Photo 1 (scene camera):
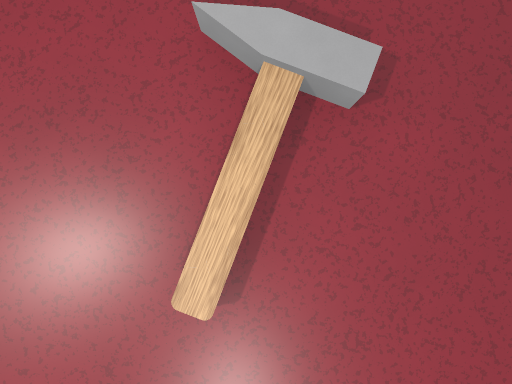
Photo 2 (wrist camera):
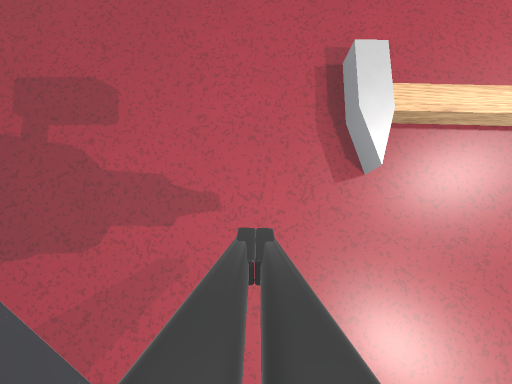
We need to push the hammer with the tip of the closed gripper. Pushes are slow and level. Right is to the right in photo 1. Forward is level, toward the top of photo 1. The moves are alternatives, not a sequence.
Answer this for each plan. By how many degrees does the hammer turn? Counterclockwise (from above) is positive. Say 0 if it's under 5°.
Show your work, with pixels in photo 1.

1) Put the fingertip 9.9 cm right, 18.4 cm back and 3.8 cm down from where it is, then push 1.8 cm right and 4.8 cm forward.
Center of mass: (291, 66)
Path: (330, 141) to (361, 58)
Looking along the push, its line passes 3.7 cm right of the center of mass.
Pushing on the right turns it counterclockwise.
Answer: 32

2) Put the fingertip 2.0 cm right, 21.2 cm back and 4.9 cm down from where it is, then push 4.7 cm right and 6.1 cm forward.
Center of mass: (291, 66)
Path: (199, 190) to (275, 91)
The line of the push goes through the center of mass.
The fingertip meets that side 74° from head-on, so it slides along it, and the force ends up right of the center of mass.
That turns it counterclockwise.
Answer: 22

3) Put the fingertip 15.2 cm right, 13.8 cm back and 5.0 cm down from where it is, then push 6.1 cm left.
Center of mass: (291, 66)
Path: (410, 71) to (312, 71)
Looking along the push, its line passes 0.1 cm left of the center of mass.
That leaves almost no lever to turn it.
Answer: 0

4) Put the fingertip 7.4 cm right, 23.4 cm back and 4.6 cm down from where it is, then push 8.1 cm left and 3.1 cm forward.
Center of mass: (291, 66)
Path: (286, 225) to (153, 174)
Looking along the push, its line passes 9.1 cm left of the center of mass.
Pushing on the left turns it clockwise.
Answer: -41

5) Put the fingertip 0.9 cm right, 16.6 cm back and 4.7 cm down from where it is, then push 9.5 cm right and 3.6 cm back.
Center of mass: (291, 66)
Path: (180, 113) to (337, 173)
Looking along the push, its line passes 5.1 cm right of the center of mass.
Pushing on the right turns it counterclockwise.
Answer: 56
